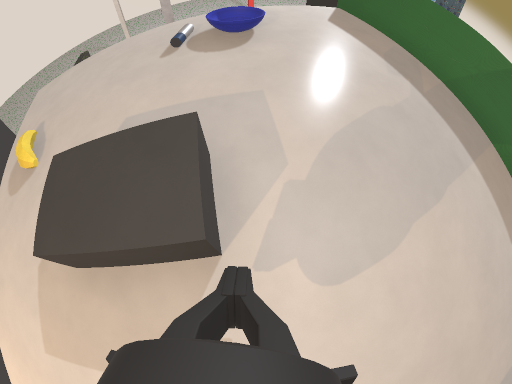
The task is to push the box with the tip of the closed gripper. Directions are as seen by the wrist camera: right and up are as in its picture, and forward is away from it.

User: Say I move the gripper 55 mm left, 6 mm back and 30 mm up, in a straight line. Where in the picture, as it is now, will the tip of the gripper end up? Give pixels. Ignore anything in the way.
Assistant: [144, 232]

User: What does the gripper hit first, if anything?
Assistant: The box

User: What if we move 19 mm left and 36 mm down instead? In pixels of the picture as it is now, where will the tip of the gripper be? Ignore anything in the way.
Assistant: [210, 329]
